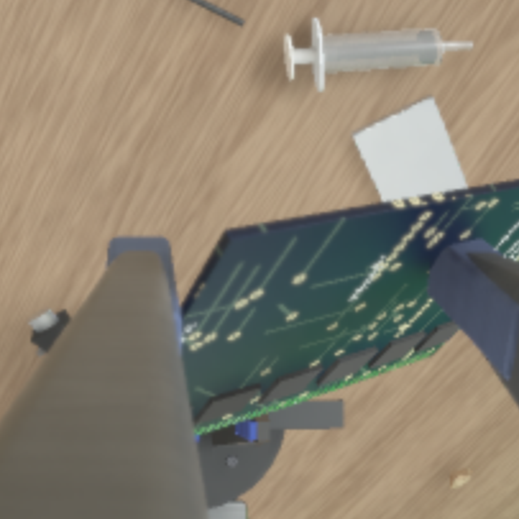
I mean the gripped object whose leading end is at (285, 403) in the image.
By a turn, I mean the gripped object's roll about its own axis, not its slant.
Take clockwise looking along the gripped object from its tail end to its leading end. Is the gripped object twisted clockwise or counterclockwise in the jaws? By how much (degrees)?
counterclockwise, 23°
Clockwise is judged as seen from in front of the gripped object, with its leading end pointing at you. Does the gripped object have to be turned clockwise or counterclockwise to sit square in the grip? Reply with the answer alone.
counterclockwise
